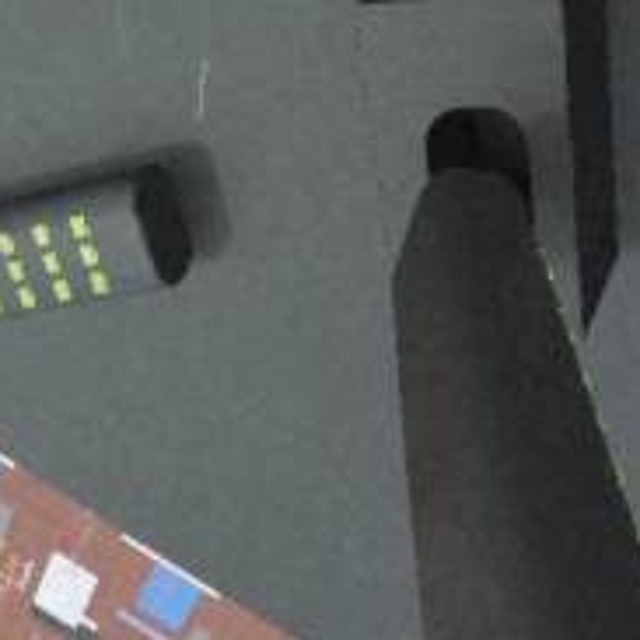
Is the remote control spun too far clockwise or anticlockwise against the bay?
clockwise

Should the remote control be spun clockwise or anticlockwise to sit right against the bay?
anticlockwise

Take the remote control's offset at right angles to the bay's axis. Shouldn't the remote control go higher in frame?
Yes

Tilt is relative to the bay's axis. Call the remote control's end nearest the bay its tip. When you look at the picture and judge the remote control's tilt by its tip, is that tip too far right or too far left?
The tip is too far left.
